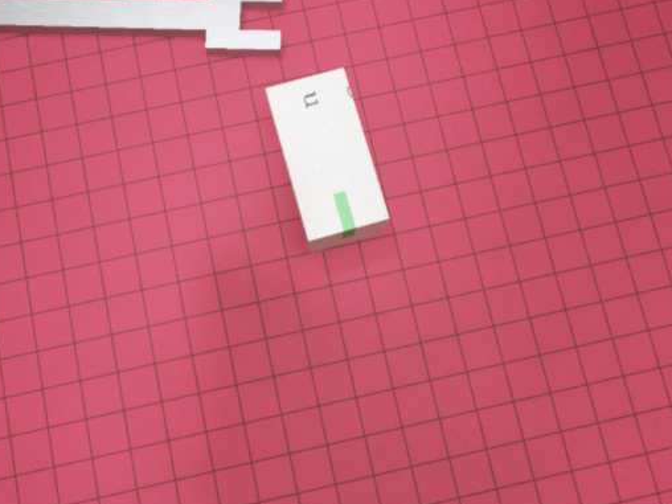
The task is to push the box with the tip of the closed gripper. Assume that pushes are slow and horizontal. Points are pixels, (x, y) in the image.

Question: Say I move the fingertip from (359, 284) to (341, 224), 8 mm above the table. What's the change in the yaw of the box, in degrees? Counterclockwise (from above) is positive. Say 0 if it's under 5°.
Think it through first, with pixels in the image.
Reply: In the image, it goes mostly up.
The center of mass is at (326, 164). Projected to the push's height, it's at (326, 171).
The push's line passes through the center of mass.
Pushing up, through the center of mass, slides it with almost no turn.
Answer: 0
